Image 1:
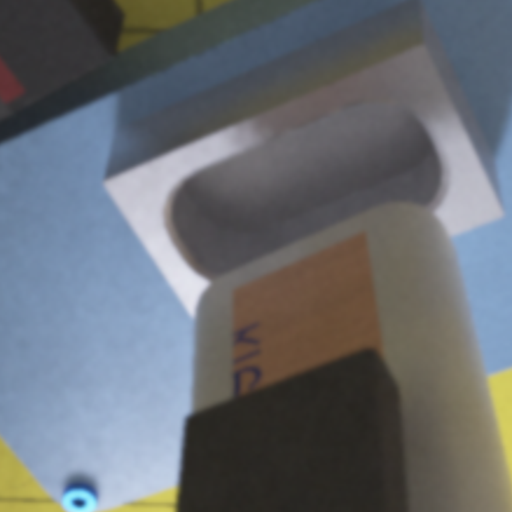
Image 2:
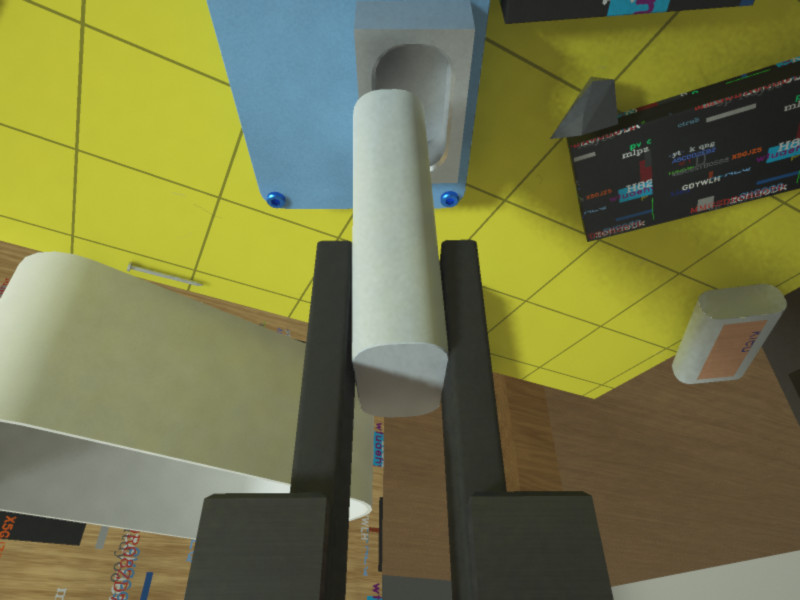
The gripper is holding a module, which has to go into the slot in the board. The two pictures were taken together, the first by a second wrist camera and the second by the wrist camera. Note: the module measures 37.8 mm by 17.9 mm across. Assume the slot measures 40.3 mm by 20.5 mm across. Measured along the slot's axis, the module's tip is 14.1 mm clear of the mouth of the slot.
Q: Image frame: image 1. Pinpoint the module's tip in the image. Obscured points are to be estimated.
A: (325, 290)
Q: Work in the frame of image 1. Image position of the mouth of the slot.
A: (304, 199)
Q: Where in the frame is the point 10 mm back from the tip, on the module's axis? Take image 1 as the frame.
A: (329, 331)
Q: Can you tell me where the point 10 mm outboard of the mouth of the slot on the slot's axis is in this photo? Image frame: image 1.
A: (303, 239)
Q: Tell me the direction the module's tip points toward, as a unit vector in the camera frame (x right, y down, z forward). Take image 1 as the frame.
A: [-0.03, -0.60, 0.80]
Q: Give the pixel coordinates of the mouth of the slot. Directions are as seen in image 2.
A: (412, 116)
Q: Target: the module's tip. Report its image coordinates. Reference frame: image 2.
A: (389, 148)
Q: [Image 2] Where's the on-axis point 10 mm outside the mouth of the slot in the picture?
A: (413, 138)
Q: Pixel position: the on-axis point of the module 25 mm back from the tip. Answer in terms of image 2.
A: (392, 220)
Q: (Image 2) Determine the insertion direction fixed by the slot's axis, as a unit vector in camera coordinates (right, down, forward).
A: [-0.01, -0.81, 0.59]
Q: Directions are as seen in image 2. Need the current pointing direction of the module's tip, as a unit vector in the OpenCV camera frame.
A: [-0.04, -0.85, 0.52]
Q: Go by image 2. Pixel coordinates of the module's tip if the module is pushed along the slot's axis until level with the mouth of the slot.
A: (389, 117)
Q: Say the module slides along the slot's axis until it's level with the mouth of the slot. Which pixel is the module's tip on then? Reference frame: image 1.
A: (325, 232)
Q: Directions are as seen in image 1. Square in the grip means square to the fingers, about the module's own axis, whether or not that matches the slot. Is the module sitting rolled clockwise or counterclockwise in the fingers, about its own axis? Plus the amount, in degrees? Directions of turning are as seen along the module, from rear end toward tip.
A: 0.1° clockwise
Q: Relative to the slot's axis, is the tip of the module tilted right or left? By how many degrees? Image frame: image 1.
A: 3.2° left
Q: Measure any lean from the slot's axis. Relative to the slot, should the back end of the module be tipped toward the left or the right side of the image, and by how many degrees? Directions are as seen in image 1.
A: Toward the left side, 3.2 degrees
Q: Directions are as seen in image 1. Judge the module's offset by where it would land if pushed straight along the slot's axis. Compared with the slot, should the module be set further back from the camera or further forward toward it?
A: Further forward
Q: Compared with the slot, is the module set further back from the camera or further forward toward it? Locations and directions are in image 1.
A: Further back
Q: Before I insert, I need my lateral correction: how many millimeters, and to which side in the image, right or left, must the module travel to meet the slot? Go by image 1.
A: 3.1 mm, left
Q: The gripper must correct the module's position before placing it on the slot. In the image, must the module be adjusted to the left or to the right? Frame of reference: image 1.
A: To the left
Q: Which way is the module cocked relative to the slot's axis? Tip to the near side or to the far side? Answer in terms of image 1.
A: far side
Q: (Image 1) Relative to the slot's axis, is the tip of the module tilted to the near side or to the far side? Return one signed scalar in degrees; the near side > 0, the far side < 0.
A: -3.9
